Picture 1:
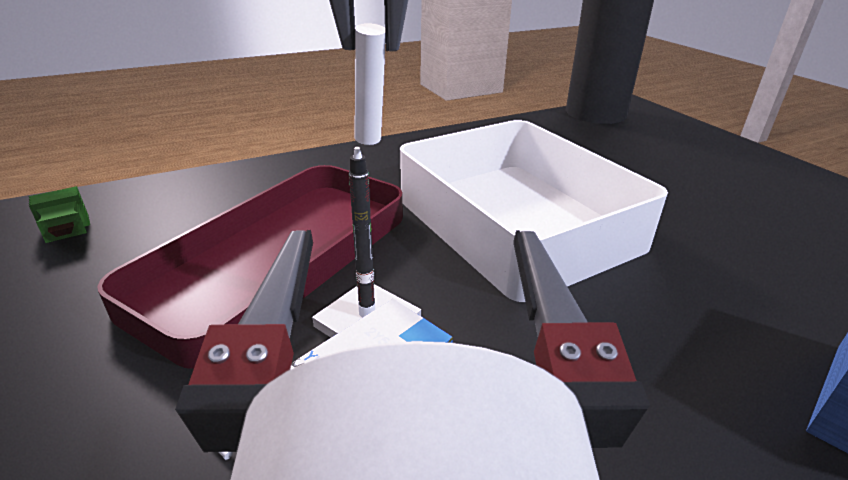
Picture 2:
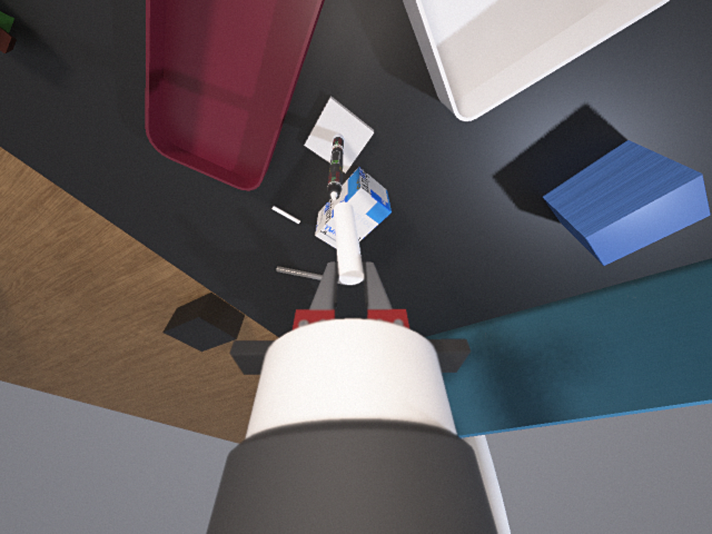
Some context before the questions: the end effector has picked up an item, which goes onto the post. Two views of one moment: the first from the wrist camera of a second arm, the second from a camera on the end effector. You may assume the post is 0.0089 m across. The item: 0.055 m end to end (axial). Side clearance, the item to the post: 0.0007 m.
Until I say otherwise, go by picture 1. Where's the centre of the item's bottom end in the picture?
[367, 138]

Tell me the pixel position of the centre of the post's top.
[357, 148]

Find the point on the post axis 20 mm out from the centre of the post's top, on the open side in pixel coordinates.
[354, 111]

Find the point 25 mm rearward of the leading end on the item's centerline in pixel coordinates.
[368, 92]

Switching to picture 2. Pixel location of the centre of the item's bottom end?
[343, 209]

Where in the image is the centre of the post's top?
[333, 198]

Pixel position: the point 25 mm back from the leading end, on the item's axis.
[346, 237]

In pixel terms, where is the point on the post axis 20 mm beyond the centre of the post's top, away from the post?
[332, 215]

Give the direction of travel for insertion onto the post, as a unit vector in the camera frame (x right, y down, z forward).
[-0.02, -0.70, 0.71]

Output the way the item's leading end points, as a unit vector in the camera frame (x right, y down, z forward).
[-0.11, -0.79, 0.60]

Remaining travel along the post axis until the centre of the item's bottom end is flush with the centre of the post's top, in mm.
7 mm

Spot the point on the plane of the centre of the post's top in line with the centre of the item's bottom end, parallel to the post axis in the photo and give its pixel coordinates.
[343, 204]

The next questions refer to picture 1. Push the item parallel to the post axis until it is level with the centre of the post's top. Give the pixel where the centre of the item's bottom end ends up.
[368, 151]

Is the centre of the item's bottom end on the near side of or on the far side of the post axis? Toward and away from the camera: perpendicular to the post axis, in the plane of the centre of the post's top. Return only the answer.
Near side

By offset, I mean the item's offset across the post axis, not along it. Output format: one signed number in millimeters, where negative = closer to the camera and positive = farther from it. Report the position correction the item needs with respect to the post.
5

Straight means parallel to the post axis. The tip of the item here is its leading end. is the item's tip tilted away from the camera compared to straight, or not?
yes

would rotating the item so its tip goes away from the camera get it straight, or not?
no

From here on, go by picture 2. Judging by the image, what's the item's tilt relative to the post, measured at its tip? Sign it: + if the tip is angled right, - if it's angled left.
-6.0°

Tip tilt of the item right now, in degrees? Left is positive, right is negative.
+6.0°

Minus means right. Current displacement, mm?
-7 mm
